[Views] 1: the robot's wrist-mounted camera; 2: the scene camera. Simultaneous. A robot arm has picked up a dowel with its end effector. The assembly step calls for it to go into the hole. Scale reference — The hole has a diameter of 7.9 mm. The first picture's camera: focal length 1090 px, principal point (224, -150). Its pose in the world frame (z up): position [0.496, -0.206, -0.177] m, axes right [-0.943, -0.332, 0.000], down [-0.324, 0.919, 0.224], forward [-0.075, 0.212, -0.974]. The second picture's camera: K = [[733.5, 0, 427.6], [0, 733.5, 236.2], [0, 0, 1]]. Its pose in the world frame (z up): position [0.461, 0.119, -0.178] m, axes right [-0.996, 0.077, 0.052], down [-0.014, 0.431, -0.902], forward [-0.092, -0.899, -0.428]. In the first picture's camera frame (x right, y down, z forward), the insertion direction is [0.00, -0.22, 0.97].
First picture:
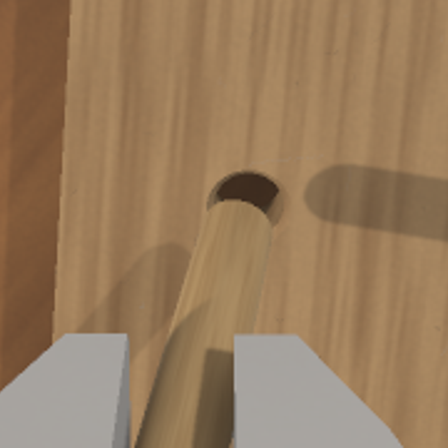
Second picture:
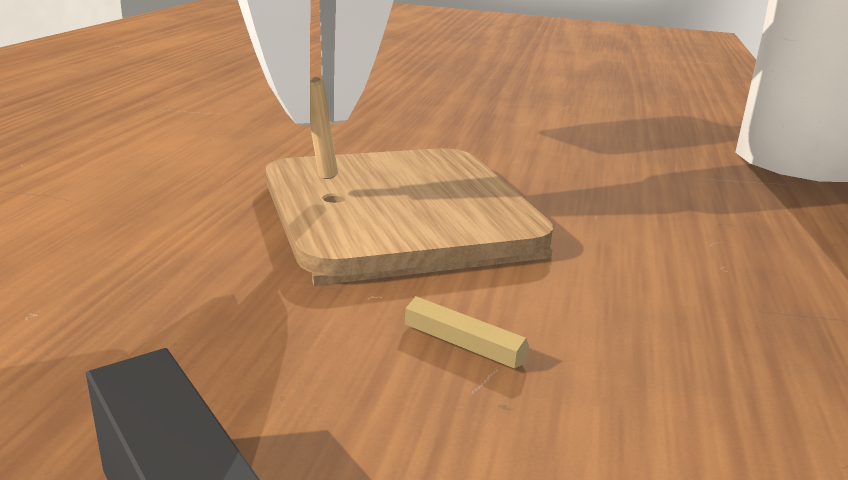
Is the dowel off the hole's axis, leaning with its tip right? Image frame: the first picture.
Yes
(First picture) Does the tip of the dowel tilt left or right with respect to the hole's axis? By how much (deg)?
Right, 10°
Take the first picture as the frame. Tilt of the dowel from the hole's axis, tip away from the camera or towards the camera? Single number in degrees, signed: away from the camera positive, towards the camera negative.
-4
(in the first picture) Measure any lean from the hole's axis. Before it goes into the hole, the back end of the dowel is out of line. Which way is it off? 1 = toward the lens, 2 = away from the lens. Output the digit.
2
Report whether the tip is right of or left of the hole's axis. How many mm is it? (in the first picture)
Left, 1 mm
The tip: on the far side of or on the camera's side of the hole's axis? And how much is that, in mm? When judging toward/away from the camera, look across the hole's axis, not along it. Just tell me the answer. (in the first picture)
Camera's side, 3 mm
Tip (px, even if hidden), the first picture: (238, 224)
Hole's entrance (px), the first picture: (248, 209)
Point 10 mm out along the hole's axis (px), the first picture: (251, 261)
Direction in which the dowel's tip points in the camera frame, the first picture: [0.17, -0.30, 0.94]
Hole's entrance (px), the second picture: (334, 197)
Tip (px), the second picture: (328, 175)
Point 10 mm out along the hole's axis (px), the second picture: (334, 173)
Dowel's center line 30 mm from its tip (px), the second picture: (316, 102)
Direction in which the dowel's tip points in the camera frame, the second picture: [0.07, 0.83, 0.55]
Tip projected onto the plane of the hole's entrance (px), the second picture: (328, 195)
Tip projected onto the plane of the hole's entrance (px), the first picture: (237, 183)
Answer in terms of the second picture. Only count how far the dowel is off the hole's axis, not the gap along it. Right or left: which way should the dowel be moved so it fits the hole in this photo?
right
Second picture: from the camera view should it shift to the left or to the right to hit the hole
to the right
